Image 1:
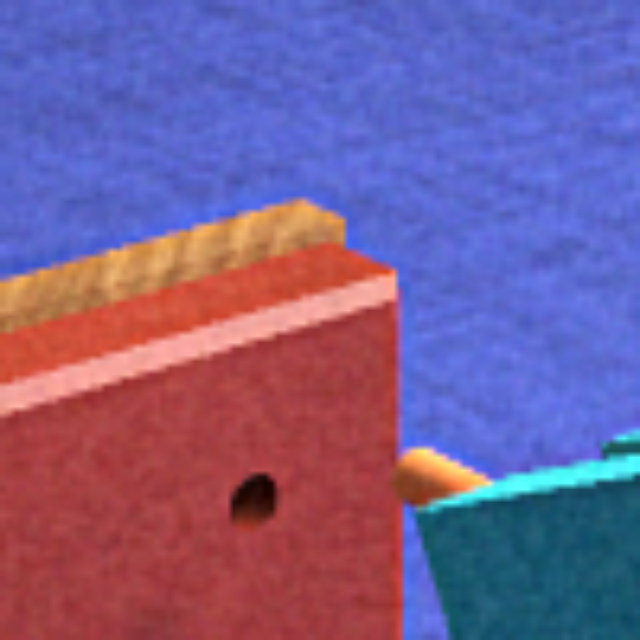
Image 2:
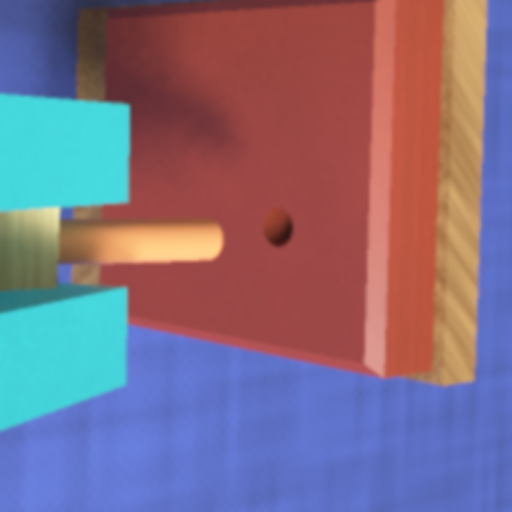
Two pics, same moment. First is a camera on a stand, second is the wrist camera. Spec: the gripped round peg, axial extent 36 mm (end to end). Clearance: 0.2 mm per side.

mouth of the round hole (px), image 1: [254, 502]
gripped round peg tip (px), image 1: [415, 476]
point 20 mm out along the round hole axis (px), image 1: [391, 575]
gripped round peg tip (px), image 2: [207, 238]
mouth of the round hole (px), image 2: [277, 227]
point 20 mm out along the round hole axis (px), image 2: [169, 231]
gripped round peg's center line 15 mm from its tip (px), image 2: [111, 240]
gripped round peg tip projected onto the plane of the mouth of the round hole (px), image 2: [339, 231]
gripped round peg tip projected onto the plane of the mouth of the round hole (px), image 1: [248, 392]
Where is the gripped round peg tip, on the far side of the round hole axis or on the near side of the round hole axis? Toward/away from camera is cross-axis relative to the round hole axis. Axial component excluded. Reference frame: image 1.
near side
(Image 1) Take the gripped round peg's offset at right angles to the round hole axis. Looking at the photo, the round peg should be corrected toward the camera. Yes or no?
No
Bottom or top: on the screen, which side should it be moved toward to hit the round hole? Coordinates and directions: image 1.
bottom
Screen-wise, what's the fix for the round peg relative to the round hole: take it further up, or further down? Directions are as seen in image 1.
Take it further down on the screen.
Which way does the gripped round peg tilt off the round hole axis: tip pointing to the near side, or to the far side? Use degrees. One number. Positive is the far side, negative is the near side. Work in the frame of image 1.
1.5
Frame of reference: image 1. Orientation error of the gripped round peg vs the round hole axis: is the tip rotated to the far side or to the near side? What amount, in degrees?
1.5° to the far side
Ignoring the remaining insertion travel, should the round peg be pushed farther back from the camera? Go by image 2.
Yes.
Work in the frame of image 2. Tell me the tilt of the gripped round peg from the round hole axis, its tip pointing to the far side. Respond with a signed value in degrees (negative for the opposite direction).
1.1
